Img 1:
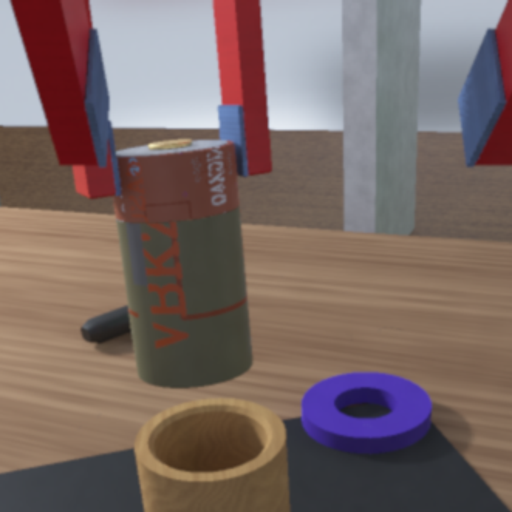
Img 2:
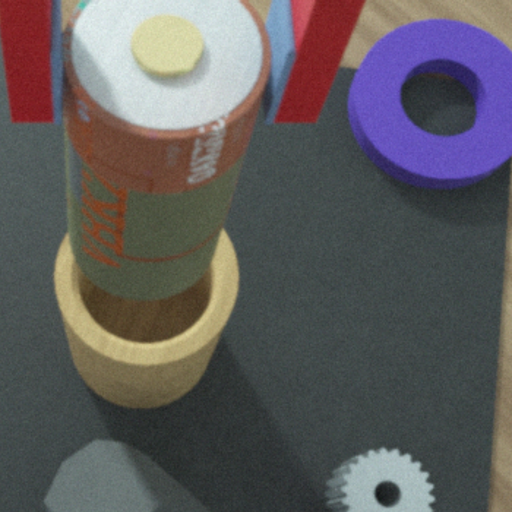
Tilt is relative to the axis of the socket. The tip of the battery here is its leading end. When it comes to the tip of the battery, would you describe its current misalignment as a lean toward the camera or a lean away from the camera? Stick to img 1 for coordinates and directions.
Toward
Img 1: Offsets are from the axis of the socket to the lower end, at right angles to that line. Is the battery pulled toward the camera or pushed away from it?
pushed
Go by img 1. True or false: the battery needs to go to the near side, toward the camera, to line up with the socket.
True
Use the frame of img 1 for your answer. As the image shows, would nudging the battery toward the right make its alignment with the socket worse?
No
